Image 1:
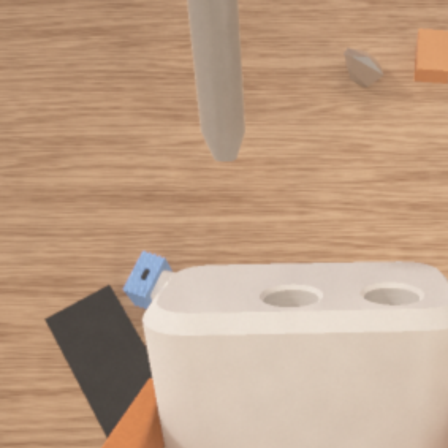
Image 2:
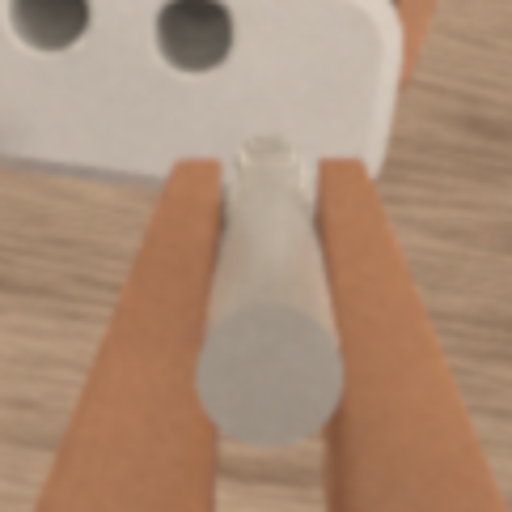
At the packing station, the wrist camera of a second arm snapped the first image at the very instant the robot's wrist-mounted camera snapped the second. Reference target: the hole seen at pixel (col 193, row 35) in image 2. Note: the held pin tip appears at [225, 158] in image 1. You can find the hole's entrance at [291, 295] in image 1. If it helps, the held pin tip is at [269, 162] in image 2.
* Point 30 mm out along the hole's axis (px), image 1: [282, 45]
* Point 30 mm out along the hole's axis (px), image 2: [175, 115]
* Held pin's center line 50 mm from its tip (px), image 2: [269, 273]
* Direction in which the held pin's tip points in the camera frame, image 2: [-0.04, -0.13, 0.99]
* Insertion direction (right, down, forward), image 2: [-0.04, -0.30, 0.95]
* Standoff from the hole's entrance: 17 mm
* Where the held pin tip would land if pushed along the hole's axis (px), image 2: [268, 112]
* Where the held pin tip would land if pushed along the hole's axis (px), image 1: [236, 281]
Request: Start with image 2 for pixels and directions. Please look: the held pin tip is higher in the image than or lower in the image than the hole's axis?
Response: Lower
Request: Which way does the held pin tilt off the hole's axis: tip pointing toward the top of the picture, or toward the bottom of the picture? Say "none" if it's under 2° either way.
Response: Down
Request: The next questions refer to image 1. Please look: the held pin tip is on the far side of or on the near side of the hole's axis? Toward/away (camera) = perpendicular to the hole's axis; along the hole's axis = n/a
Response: Far side
